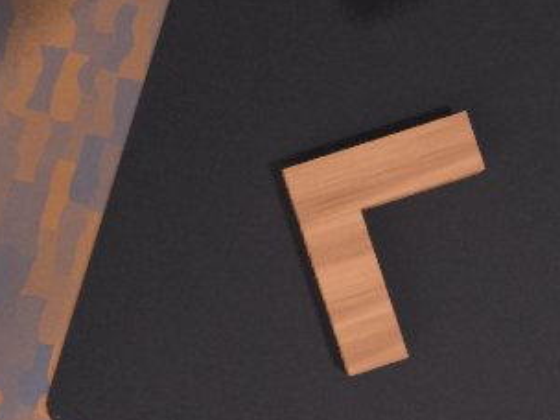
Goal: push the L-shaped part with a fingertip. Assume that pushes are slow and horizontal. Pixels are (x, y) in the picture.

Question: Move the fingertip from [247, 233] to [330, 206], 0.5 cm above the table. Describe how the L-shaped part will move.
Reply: It slides, and turns clockwise by about 15° (seen from above).
